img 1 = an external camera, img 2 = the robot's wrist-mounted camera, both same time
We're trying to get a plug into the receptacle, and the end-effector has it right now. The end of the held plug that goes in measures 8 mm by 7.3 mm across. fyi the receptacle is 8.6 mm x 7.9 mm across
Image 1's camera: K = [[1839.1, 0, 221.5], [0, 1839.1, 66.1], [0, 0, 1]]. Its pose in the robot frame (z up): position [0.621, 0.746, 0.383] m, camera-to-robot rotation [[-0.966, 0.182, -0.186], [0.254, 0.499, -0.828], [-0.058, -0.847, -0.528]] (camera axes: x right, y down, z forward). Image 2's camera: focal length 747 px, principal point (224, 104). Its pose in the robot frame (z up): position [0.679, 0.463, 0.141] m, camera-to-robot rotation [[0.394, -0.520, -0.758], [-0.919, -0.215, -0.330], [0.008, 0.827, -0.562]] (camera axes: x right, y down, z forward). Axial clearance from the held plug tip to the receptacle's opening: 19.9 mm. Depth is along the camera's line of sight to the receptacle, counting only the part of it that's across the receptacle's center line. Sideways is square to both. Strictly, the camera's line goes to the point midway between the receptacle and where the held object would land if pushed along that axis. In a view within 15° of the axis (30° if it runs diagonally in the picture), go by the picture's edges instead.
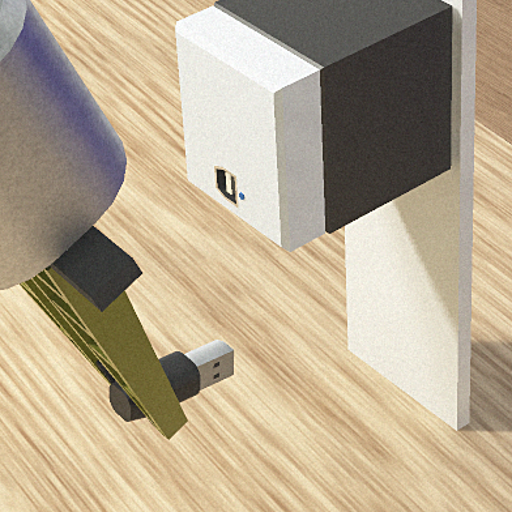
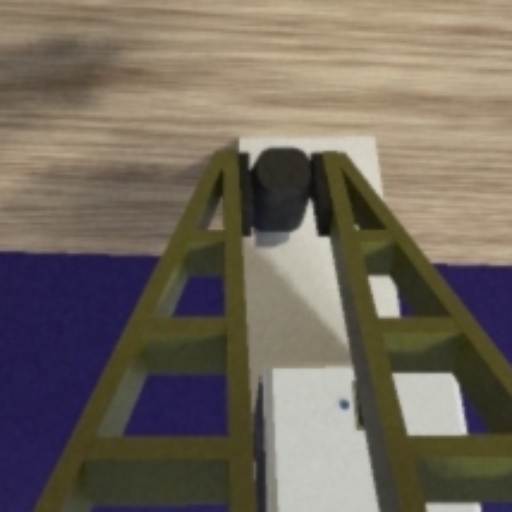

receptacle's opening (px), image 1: (226, 184)
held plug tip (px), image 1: (225, 355)
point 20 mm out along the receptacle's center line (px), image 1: (164, 215)
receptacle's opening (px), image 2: (375, 404)
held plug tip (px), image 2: (270, 229)
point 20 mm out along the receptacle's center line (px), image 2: (393, 381)
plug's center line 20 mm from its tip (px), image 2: (278, 194)
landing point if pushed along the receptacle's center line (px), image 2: (266, 264)
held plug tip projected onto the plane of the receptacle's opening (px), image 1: (285, 321)
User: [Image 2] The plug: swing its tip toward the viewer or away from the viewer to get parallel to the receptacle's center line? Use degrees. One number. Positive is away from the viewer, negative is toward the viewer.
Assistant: -4
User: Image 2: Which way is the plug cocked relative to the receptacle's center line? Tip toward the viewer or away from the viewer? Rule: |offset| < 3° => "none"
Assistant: away
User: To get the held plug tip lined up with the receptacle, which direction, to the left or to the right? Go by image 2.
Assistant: right
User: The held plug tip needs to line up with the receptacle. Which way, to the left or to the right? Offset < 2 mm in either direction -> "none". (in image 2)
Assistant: right
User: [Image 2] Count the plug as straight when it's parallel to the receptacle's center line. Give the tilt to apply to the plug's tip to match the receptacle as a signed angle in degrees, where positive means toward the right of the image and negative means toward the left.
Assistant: +3°
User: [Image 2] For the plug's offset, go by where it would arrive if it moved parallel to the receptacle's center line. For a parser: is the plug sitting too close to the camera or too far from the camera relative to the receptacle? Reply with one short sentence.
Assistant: It is too far from the camera.
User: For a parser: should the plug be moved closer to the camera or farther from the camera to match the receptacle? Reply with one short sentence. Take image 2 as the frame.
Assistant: It should be moved closer to the camera.
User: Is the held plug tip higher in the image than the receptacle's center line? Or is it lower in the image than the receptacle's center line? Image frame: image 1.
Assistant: lower
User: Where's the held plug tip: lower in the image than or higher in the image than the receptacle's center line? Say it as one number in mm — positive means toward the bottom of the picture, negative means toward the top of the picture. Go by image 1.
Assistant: 39
